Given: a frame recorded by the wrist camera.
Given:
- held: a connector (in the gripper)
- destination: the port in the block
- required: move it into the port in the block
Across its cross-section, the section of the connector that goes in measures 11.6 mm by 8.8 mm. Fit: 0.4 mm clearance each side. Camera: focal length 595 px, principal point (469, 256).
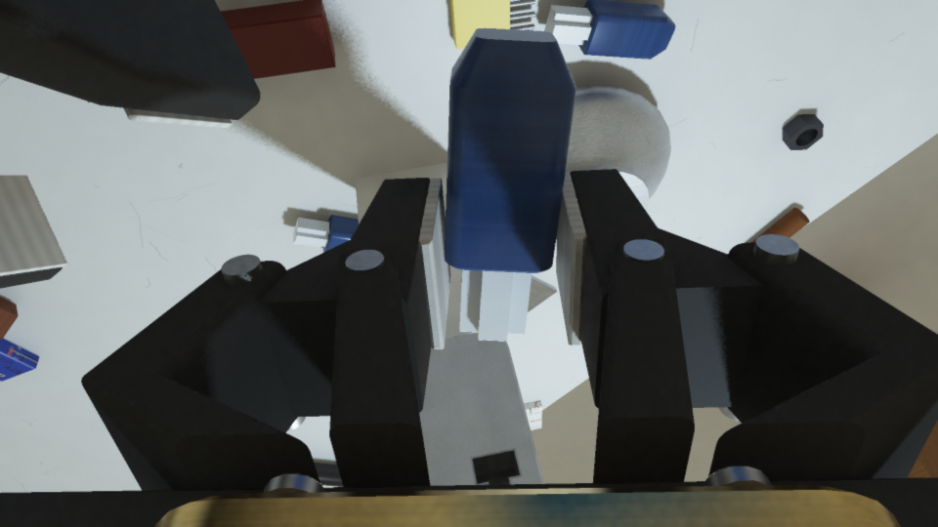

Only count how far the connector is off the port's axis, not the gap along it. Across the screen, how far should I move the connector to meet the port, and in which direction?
1.6 mm to the left
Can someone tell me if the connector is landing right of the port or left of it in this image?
It's landing right of it.
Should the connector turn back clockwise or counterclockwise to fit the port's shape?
counterclockwise
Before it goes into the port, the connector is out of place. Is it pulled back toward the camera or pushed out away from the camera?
Pulled back
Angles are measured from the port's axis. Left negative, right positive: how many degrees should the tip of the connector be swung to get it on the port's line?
7°
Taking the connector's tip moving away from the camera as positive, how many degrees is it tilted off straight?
-21°
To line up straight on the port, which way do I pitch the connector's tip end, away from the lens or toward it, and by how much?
Away from the lens, 21°
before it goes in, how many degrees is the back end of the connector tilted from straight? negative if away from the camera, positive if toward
-21°
